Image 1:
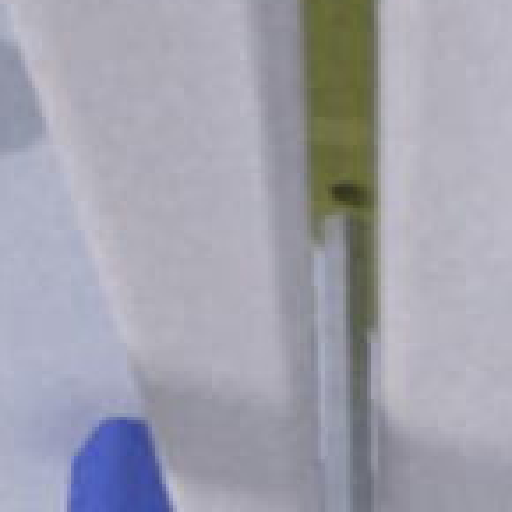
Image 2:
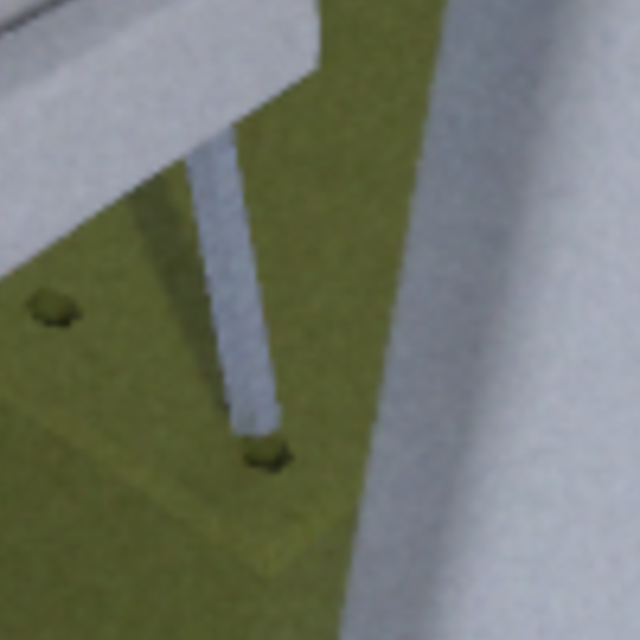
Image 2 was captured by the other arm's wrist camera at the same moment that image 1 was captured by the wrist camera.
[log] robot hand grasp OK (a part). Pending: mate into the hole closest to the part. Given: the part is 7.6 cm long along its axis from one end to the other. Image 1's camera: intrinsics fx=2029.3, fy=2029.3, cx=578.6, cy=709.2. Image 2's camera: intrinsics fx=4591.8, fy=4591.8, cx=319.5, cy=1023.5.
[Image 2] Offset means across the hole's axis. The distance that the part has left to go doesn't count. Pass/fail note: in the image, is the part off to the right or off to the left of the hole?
Off to the left
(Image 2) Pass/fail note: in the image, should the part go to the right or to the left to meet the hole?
To the right
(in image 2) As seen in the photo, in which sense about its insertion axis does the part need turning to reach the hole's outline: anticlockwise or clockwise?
anticlockwise
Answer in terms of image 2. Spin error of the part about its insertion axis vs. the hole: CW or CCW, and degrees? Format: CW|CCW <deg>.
CW 15
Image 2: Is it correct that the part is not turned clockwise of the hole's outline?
No
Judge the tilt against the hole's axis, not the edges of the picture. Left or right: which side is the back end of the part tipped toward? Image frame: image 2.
Left
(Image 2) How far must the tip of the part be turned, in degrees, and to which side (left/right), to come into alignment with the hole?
20 degrees, left
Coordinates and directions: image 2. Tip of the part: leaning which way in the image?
Right
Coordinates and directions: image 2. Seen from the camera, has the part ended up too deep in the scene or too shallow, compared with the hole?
Too shallow
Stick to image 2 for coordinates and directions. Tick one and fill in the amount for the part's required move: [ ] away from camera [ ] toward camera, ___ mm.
Away from camera, 1 mm
